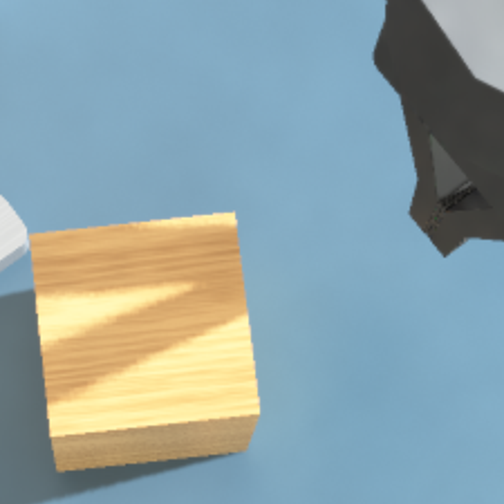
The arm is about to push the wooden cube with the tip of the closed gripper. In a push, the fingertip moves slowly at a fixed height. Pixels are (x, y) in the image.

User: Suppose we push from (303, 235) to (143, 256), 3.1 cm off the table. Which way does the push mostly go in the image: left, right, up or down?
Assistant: left

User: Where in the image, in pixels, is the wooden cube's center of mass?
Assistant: (142, 347)

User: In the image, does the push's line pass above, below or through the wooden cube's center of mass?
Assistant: Above it

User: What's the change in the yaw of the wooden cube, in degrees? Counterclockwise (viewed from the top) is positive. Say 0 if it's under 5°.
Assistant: 35
